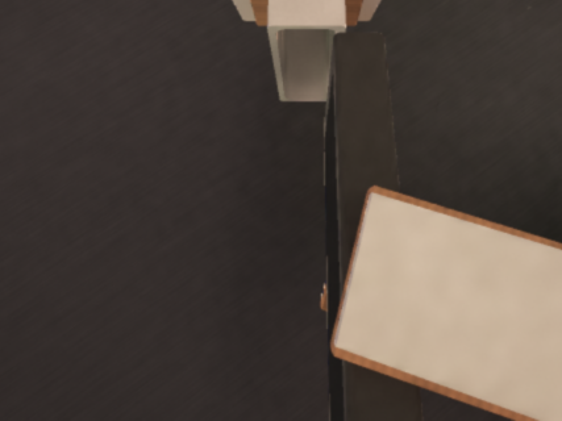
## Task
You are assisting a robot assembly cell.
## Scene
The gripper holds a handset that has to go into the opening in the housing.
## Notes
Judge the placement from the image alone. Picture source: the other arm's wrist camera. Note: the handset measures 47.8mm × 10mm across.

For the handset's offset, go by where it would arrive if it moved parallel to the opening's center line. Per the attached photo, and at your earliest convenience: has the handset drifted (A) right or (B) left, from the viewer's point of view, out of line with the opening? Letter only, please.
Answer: A
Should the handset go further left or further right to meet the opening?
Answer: left
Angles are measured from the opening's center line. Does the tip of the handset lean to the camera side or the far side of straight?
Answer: It leans to the far side, by 10°.
